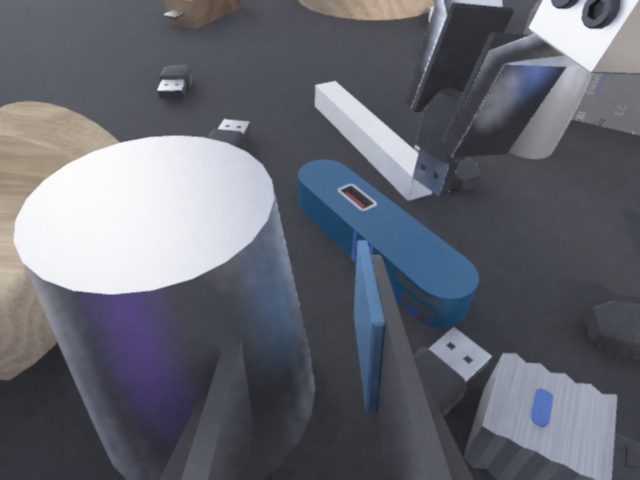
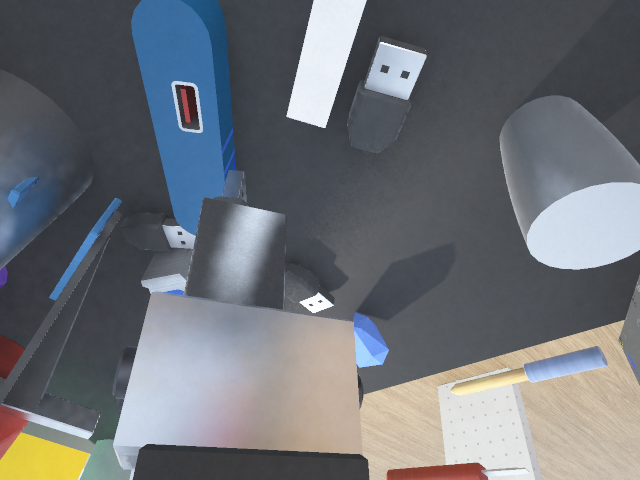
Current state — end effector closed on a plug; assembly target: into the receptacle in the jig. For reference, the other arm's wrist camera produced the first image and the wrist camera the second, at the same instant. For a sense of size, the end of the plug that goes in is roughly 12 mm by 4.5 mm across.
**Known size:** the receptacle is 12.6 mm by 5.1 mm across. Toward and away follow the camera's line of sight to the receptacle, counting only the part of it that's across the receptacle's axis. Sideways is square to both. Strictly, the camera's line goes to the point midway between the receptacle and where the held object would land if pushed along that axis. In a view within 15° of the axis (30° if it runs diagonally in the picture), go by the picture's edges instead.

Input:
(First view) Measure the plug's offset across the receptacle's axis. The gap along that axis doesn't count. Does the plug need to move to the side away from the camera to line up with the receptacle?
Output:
Yes

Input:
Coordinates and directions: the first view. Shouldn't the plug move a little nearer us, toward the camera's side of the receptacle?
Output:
No

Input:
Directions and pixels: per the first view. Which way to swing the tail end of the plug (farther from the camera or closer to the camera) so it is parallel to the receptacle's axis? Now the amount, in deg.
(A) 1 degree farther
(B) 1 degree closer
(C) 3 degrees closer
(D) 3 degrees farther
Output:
C

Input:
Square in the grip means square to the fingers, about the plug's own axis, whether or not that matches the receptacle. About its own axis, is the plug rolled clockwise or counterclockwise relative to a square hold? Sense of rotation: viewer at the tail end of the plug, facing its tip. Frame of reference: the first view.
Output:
Counterclockwise

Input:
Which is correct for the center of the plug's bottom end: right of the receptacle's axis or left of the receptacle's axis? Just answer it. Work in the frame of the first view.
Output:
Right

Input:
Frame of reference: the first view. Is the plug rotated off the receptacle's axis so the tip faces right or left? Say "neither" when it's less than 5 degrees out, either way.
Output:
neither

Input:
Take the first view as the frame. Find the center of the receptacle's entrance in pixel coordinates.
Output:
[356, 196]

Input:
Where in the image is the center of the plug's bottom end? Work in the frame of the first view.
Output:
[429, 185]

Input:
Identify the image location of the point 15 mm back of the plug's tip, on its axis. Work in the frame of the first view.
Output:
[442, 142]

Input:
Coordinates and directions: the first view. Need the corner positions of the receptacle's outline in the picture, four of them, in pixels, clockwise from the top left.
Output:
[339, 190], [351, 185], [374, 203], [362, 209]

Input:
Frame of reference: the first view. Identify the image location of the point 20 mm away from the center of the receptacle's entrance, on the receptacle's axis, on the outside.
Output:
[361, 144]

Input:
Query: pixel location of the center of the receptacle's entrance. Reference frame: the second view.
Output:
[188, 108]

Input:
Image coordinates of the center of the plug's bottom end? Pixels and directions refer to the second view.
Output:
[238, 187]

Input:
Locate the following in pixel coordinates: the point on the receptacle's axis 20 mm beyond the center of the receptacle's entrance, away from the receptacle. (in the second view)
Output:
[160, 150]

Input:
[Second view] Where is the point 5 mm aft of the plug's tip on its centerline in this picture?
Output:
[235, 199]

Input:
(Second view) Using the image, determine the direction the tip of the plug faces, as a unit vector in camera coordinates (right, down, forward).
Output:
[0.03, -0.74, 0.68]

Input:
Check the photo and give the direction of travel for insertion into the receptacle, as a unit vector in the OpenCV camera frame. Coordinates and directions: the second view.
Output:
[0.11, -0.72, 0.68]

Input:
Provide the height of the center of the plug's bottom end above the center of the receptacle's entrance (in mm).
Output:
9.0

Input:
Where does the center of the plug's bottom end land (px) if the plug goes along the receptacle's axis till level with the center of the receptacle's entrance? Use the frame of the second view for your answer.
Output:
[245, 168]

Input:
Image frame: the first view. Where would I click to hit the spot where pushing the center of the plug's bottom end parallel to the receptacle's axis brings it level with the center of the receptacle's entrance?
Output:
[424, 207]

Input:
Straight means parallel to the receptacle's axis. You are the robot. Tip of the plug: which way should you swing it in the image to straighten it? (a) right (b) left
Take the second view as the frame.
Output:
a

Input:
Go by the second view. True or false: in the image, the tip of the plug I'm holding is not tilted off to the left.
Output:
False
